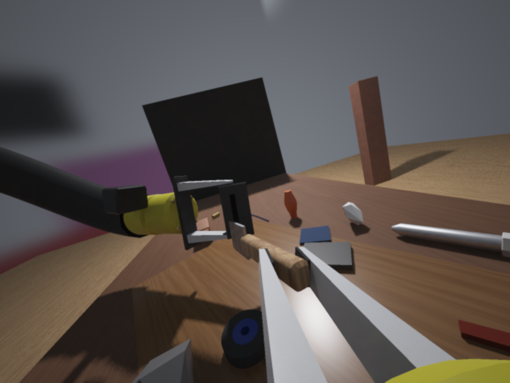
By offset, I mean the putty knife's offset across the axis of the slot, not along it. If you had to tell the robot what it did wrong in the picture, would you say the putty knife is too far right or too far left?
I'd say it's too far left.

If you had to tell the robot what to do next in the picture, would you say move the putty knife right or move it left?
I'd say move it right.

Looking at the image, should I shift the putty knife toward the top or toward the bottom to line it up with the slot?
Shift it toward the top of the image.

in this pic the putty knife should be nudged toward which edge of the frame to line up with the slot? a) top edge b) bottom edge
a

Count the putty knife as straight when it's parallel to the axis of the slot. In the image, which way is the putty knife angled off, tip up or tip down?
Tip down

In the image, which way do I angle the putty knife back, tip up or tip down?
Tip up

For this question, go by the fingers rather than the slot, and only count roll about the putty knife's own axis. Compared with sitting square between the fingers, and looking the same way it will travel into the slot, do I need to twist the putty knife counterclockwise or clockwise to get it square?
clockwise

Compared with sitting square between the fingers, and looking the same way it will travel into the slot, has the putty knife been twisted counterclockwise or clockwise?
counterclockwise

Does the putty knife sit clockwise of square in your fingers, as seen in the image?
No

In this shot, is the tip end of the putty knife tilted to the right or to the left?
It's tilted to the left.
